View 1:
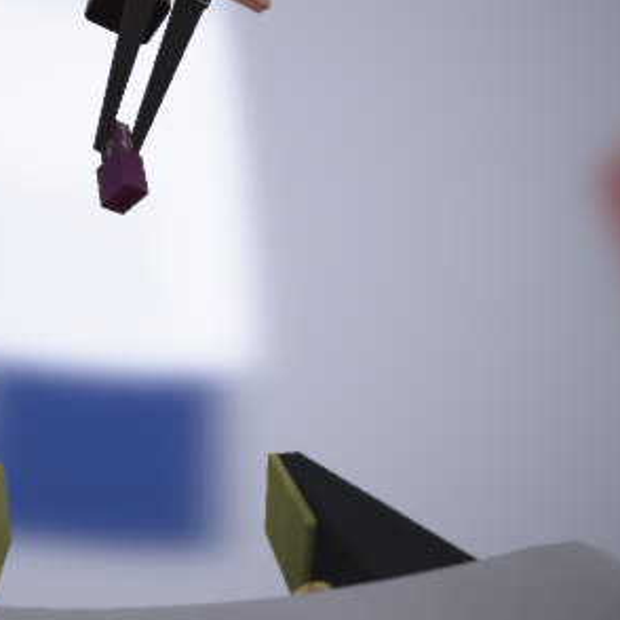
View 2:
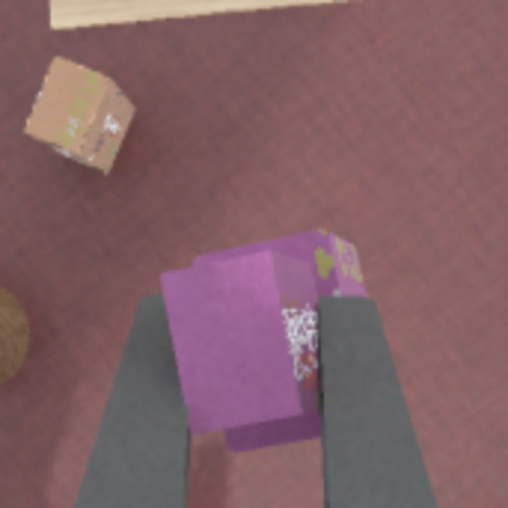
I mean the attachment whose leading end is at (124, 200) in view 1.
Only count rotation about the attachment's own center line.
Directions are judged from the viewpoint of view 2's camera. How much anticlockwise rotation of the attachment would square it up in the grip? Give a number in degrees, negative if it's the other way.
-12
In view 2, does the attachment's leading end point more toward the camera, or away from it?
Away
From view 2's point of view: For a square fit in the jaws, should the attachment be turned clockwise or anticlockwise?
Clockwise
